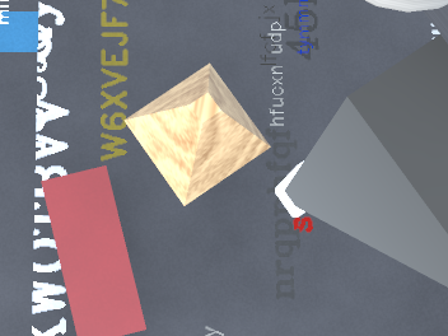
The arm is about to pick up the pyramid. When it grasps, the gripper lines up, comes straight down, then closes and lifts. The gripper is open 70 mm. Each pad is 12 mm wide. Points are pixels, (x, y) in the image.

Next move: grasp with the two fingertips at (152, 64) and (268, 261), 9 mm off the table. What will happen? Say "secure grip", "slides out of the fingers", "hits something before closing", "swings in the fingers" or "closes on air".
secure grip
